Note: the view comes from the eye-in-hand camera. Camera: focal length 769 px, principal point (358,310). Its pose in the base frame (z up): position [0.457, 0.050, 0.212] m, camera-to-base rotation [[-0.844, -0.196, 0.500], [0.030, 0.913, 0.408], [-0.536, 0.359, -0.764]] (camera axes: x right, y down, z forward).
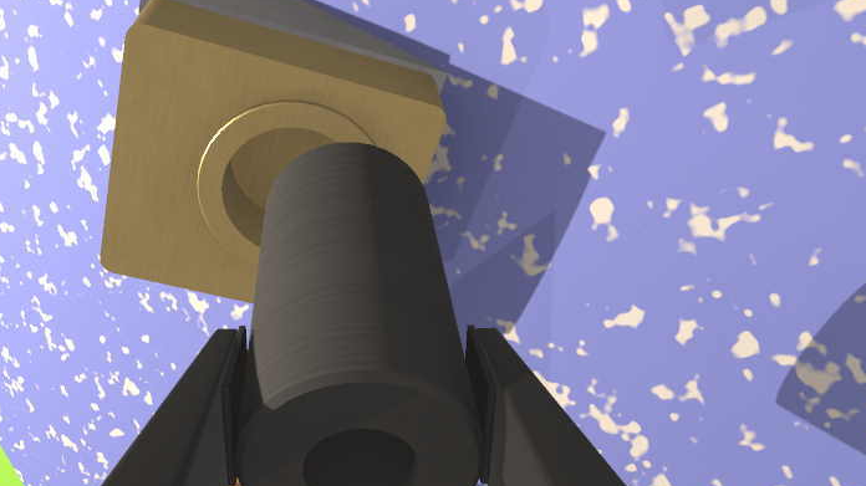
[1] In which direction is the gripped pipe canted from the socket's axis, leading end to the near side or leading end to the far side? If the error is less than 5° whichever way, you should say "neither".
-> neither
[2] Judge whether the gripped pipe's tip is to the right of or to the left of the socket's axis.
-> Right
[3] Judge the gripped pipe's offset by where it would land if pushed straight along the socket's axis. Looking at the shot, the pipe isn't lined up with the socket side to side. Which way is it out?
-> Right
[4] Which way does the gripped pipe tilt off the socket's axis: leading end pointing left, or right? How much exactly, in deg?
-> Left, 1°
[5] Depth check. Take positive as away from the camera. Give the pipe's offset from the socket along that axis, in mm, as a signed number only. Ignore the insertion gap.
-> -13.3
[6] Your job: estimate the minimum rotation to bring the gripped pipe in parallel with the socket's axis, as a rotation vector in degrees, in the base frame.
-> [0, 1, 0]
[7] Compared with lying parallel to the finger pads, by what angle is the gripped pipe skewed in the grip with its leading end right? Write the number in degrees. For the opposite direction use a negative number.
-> -1
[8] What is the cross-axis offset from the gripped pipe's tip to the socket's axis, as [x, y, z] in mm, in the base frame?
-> [14.1, 11.7, 6.2]
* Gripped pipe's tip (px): (347,218)
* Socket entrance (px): (293,195)
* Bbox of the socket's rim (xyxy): [221, 127, 364, 255]
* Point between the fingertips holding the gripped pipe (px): (356,369)
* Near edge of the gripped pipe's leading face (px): (352,142)
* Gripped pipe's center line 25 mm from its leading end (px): (350,277)
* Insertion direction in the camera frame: [-0.02, -0.59, 0.81]
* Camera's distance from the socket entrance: 22.1 cm
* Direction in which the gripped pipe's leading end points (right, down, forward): [-0.04, -0.59, 0.80]
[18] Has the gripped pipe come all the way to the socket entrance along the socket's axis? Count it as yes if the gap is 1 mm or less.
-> No
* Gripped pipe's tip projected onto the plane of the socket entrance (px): (345,154)
